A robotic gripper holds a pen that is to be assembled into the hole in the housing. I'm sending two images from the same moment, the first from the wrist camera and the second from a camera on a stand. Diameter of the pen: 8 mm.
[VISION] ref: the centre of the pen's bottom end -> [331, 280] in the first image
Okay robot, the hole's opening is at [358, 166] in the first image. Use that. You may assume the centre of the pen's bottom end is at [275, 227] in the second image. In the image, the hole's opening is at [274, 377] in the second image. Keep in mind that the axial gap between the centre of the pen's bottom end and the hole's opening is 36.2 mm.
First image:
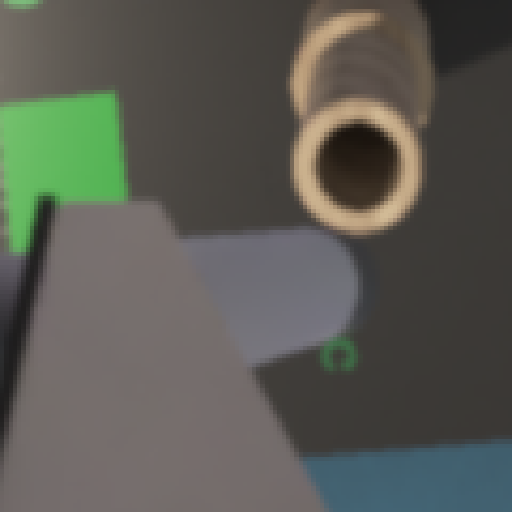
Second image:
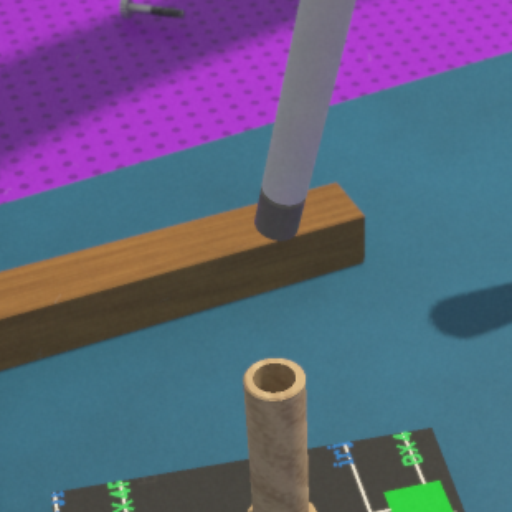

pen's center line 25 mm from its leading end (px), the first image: [262, 295]
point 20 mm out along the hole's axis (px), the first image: [355, 216]
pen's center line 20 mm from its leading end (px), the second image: [293, 148]
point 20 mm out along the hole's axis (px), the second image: [270, 301]
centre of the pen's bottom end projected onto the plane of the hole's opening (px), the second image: [282, 372]
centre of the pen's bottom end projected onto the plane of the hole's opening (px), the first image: [341, 179]
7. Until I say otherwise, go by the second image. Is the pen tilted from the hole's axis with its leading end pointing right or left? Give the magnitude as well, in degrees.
10° left
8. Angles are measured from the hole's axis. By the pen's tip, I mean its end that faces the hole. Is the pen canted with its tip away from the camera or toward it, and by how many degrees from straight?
Tip away from the camera, 12°
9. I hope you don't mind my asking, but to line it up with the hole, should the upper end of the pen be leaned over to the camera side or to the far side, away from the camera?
Far side
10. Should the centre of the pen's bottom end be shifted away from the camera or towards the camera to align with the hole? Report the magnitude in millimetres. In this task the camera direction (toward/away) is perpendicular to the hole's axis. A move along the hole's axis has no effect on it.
1.3 mm towards
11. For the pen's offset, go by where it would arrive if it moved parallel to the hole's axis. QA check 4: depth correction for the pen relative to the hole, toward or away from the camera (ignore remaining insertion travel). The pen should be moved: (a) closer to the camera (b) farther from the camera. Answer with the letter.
a
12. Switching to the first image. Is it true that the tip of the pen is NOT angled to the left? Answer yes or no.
yes
